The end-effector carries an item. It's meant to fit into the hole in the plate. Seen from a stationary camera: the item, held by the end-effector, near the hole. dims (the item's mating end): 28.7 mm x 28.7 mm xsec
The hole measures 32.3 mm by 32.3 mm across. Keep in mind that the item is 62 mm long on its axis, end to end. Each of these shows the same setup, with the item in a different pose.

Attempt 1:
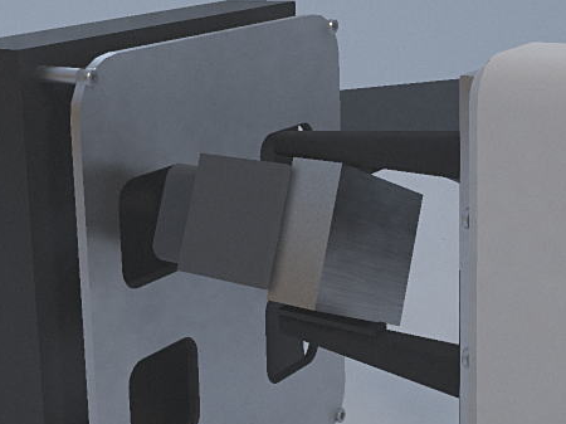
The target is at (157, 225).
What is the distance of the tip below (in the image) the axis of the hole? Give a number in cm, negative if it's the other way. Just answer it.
-0.44
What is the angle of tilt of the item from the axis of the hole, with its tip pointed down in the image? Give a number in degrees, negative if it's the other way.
0
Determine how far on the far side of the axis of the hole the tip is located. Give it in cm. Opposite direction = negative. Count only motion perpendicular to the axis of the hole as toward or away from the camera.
-0.11
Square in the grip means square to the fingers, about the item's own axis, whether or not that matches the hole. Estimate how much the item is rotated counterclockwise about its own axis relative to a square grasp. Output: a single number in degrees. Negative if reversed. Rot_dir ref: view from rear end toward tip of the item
-23
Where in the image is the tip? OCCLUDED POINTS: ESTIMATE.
(187, 215)
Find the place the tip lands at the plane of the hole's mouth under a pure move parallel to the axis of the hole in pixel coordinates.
(157, 210)

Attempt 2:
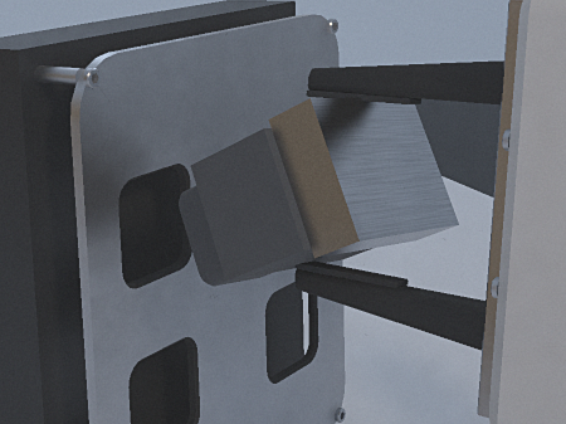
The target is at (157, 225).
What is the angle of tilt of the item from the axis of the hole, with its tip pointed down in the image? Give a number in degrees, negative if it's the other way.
+25
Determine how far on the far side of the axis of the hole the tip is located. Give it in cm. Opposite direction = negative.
+0.24
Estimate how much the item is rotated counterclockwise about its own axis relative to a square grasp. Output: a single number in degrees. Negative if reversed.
+1
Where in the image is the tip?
(220, 236)
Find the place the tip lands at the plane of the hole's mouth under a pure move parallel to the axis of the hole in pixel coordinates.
(162, 225)

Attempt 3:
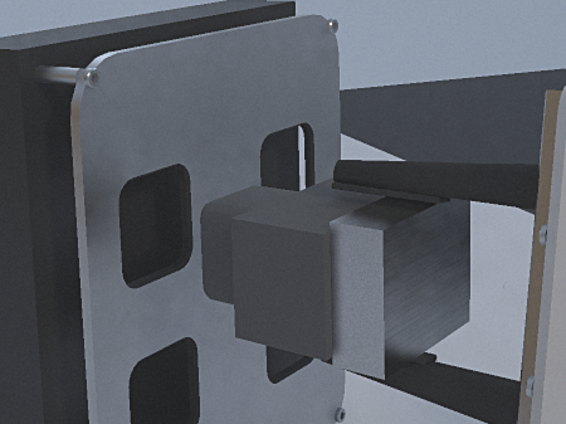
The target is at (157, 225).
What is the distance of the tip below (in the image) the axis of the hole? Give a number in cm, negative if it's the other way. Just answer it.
+0.05
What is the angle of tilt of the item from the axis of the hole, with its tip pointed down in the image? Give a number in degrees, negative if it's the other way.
0
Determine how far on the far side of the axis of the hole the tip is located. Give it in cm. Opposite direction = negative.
-0.17
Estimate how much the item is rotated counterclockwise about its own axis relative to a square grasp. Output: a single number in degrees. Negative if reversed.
+11
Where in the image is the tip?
(230, 240)
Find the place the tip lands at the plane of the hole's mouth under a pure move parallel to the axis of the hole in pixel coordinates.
(153, 226)

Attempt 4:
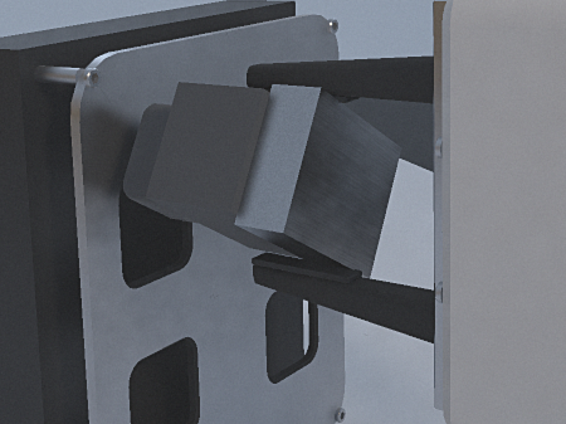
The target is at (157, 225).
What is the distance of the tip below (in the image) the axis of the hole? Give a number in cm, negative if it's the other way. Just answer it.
-1.90
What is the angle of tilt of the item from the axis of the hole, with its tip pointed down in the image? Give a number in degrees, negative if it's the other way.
0
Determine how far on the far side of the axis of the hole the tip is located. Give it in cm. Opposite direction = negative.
-1.44
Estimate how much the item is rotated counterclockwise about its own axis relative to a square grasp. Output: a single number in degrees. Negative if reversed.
-30
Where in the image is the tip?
(160, 161)
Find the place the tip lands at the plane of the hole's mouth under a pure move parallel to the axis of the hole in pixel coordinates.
(137, 158)

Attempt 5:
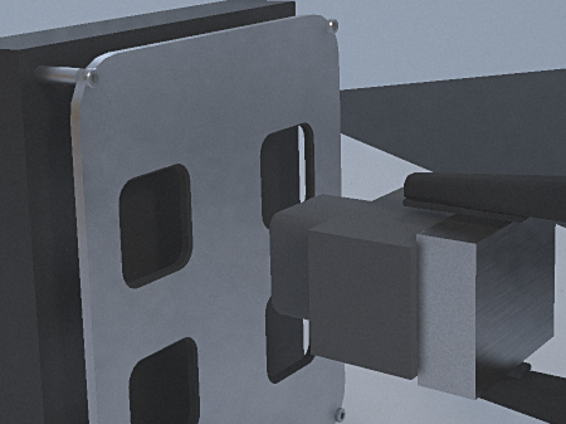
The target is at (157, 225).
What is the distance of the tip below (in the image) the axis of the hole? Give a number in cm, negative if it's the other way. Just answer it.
0.00
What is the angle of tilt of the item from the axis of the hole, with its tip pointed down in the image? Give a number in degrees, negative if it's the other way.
0
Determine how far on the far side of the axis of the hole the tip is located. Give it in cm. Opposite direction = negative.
0.00
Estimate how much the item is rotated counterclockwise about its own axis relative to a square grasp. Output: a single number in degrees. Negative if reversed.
0
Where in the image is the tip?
(298, 251)
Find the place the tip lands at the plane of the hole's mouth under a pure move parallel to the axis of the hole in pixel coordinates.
(157, 225)

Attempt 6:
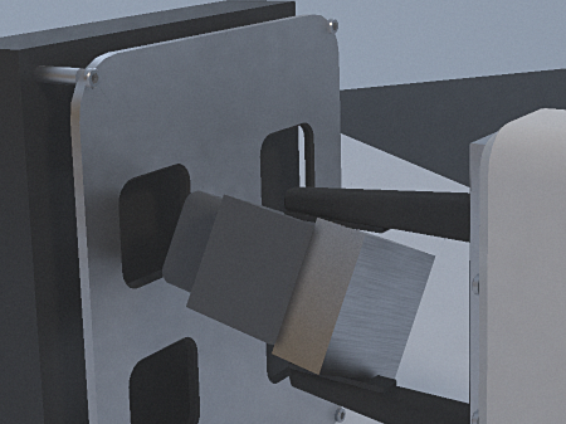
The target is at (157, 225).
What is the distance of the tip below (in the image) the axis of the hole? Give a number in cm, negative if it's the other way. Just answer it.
+0.20
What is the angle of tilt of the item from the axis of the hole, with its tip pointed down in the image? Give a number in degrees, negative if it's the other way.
-9
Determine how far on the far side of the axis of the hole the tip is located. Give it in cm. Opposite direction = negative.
+0.42
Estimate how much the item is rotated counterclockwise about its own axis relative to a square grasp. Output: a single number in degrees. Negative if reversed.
-23
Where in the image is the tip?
(198, 239)
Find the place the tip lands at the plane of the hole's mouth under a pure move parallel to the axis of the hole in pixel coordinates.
(164, 233)

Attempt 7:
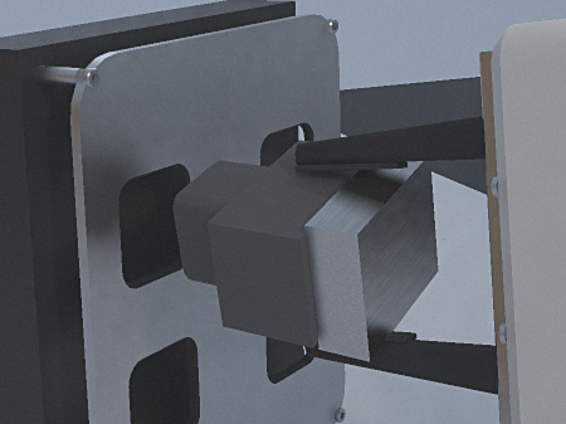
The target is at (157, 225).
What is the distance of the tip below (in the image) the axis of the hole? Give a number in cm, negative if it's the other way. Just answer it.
-0.44
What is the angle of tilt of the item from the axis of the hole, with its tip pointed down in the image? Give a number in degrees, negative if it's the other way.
0
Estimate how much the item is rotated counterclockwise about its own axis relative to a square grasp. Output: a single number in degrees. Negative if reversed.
+24
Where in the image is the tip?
(202, 218)
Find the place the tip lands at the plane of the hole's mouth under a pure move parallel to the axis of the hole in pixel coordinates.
(158, 210)
